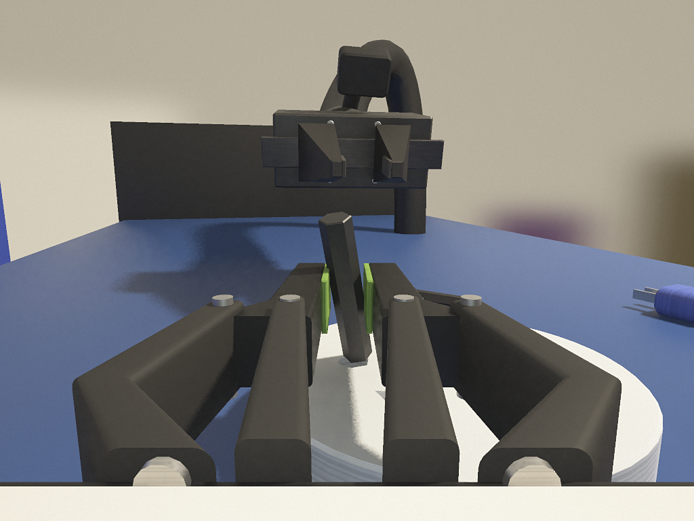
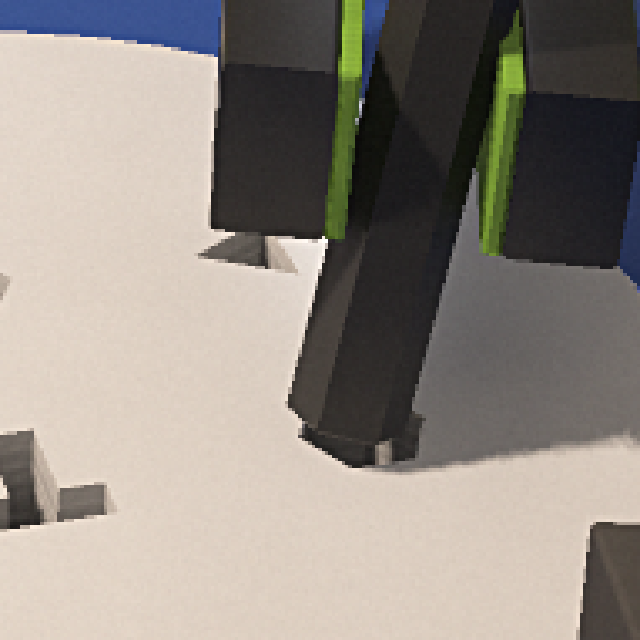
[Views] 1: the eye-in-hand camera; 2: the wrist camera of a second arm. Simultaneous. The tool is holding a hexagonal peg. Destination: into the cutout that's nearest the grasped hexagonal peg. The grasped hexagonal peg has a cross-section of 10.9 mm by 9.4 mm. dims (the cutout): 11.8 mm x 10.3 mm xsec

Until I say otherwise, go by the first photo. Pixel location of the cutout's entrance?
(353, 361)
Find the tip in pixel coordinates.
(357, 354)
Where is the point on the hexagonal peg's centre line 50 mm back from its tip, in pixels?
(337, 232)
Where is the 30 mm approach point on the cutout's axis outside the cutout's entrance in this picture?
(353, 281)
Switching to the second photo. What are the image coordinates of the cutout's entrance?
(362, 427)
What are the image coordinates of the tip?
(344, 423)
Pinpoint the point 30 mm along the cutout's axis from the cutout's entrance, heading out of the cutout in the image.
(397, 139)
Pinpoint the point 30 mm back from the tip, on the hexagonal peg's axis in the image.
(427, 103)
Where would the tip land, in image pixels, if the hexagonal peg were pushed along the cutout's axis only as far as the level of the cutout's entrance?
(342, 438)
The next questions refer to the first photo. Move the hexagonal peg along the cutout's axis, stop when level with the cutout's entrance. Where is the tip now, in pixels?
(357, 359)
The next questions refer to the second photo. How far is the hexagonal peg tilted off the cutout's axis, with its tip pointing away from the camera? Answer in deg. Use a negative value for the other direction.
-17
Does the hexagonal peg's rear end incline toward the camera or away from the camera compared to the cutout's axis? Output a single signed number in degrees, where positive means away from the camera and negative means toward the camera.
17
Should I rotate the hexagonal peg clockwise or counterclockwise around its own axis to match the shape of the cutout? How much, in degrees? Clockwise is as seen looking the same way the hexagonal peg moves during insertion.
Counterclockwise, 23°
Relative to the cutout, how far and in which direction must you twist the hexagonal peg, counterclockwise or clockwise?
Twist it 23° counterclockwise.
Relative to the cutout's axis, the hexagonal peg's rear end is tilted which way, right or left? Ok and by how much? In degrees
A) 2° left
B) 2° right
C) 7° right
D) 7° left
C
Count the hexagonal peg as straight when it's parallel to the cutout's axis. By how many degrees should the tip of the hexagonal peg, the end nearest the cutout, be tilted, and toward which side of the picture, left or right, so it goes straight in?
7° to the right
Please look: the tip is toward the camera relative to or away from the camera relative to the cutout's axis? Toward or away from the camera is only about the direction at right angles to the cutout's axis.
Toward
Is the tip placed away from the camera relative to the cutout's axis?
No
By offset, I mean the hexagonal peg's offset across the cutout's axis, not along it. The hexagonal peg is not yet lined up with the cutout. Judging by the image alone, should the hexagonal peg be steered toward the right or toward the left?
Toward the right
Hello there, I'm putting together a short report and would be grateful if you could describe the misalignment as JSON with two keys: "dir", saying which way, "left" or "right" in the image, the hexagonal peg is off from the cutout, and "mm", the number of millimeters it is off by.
{"dir": "left", "mm": 2}
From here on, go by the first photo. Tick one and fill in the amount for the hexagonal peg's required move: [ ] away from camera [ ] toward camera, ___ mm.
Toward camera, 2 mm
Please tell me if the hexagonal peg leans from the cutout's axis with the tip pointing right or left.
Right
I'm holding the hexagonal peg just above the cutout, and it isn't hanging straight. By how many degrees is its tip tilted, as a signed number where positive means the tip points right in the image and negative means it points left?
8°
